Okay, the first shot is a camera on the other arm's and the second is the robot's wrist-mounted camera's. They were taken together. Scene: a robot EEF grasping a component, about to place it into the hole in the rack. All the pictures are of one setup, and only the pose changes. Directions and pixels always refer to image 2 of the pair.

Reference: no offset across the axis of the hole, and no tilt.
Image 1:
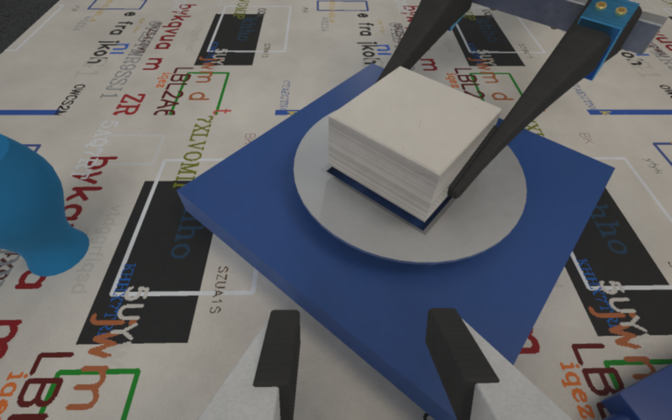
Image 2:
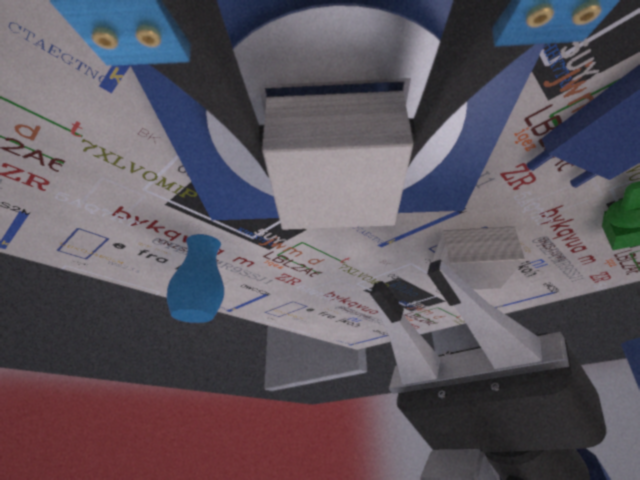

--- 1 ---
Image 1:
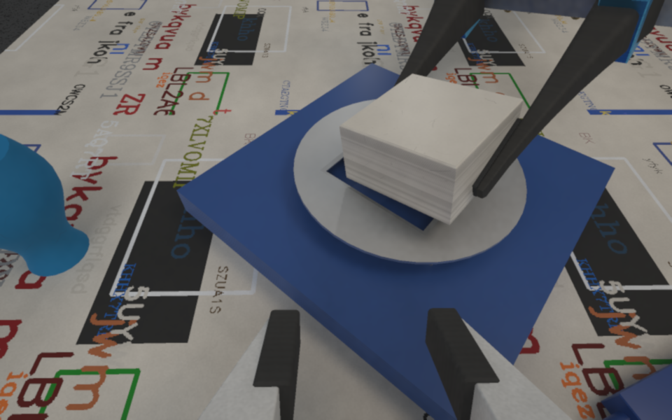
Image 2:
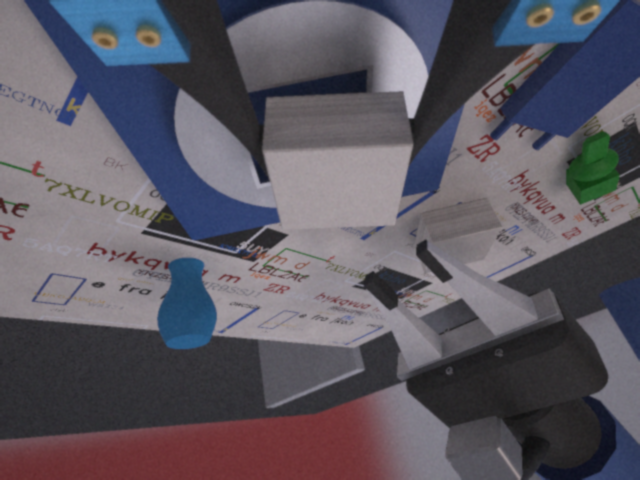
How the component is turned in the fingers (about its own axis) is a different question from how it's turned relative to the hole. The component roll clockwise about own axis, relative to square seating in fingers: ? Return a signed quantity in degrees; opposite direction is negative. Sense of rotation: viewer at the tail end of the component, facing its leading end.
0
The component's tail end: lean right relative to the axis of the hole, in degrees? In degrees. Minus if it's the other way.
-10
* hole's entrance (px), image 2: (307, 135)

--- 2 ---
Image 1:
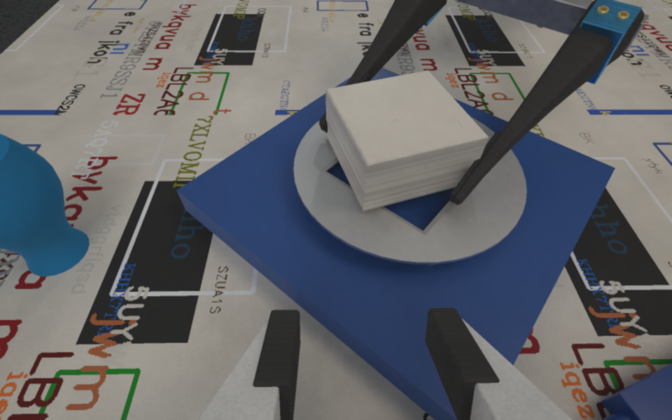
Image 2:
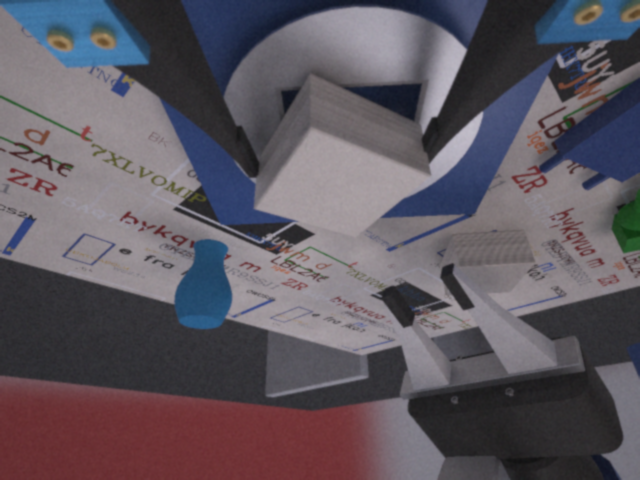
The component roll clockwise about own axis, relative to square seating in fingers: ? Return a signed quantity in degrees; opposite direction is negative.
+31
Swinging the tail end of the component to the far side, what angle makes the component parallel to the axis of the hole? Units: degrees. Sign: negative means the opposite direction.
-1
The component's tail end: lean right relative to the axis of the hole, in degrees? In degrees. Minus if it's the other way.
0
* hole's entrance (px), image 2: (349, 140)

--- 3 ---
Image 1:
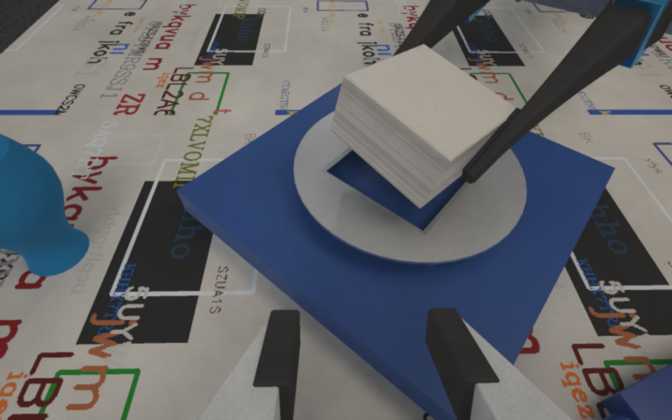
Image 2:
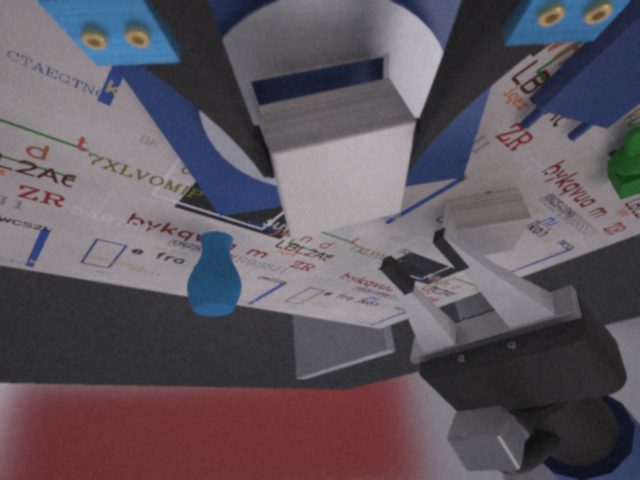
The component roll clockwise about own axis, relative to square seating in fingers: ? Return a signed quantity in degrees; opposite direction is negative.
-1
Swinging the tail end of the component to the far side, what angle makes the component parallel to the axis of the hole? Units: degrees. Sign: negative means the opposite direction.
+5
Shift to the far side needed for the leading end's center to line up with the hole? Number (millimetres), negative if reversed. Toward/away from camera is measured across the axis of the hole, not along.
0
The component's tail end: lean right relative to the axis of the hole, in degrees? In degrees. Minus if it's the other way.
+10
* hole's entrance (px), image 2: (324, 120)

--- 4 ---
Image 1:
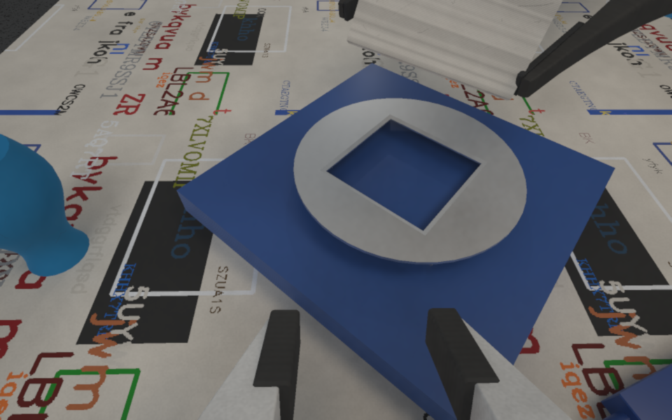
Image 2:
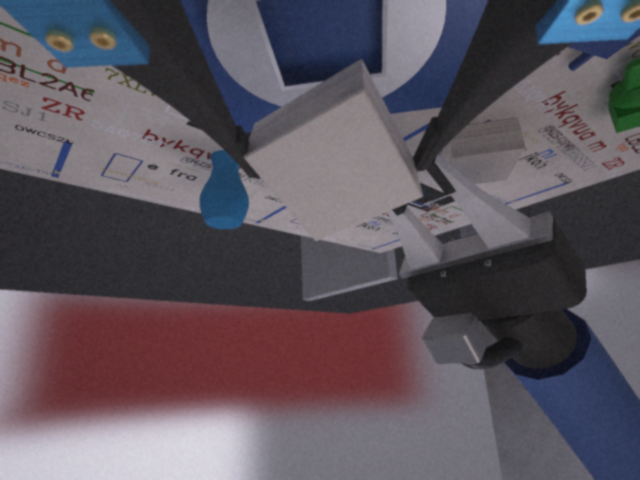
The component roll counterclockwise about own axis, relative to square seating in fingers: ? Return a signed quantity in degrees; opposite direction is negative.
+29
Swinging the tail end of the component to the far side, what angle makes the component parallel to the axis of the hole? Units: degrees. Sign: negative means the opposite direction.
+28
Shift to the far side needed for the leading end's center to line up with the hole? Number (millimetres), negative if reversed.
-3
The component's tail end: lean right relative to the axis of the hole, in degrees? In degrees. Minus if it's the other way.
-3
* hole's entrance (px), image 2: (326, 42)
